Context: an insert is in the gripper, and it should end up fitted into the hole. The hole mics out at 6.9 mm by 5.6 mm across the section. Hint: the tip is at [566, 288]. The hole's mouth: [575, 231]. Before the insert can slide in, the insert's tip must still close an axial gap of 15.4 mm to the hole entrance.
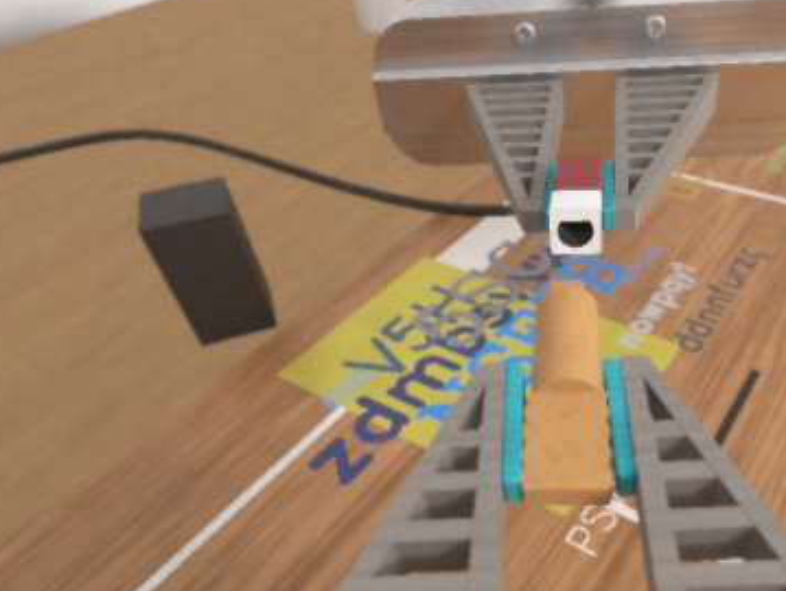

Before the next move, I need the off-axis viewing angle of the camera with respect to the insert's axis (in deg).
37°
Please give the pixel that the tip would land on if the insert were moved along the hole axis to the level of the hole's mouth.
[571, 241]
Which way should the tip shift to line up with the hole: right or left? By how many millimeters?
right, 1 mm
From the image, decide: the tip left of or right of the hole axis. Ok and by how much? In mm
left, 1 mm
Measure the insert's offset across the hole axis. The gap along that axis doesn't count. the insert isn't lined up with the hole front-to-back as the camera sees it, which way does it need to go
forward, toward the camera
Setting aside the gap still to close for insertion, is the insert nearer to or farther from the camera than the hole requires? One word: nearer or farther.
farther
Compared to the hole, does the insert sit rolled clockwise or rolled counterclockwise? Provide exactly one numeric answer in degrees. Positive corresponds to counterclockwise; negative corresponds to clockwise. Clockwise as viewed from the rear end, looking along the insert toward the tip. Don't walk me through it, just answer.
-1
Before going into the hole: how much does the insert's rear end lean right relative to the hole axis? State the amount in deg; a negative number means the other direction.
4
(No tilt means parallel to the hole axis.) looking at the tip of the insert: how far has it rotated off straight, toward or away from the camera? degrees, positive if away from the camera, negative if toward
-3°
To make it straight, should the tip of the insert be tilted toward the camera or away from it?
The tip should be tilted 3° away from the camera.
